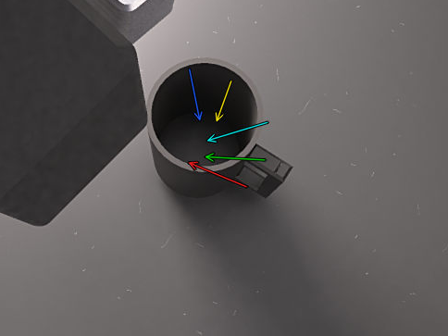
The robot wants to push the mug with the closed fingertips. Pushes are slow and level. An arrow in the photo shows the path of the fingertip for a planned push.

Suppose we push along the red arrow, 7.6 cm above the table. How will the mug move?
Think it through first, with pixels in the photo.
The push goes from (246, 186) to (189, 162).
In the photo, it goes mostly left.
The center of mass is at (207, 143). Projected to the push's height, it's at (210, 130).
The push's line passes below the center of mass.
Pushing left, below the center of mass, turns it clockwise.
Answer: It slides, and turns clockwise by about 30° (seen from above).
